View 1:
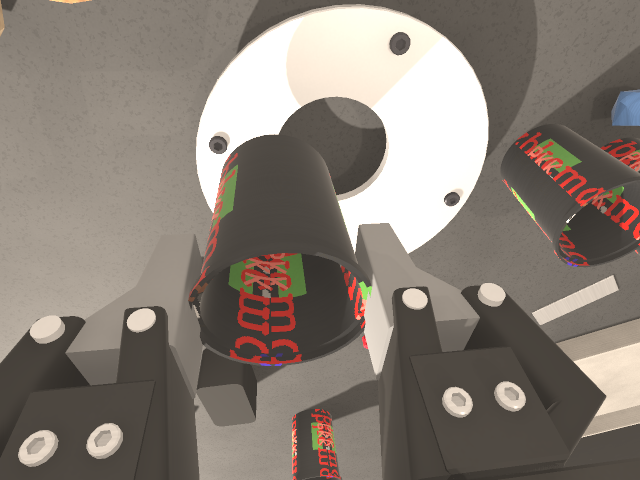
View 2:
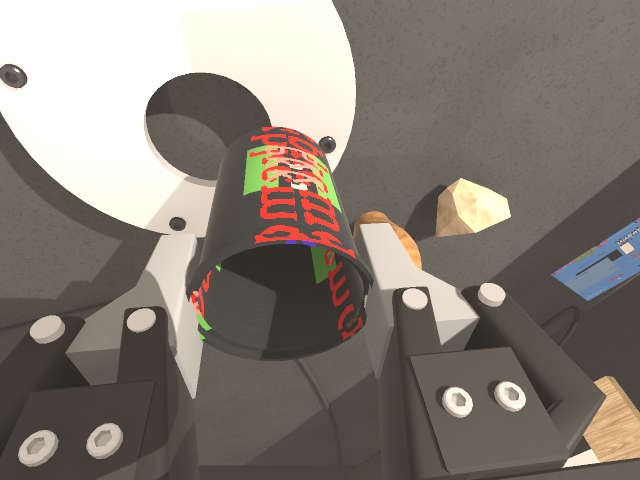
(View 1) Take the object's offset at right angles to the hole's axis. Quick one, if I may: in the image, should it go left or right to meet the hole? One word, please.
right

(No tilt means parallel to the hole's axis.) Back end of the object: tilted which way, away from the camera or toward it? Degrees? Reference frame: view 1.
Away from the camera, 2°

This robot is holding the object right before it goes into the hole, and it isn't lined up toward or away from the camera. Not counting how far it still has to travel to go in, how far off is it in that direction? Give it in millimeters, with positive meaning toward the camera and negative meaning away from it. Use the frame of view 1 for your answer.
+5 mm

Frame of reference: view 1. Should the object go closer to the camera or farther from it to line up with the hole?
Farther

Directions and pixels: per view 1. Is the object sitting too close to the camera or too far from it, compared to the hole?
Too close
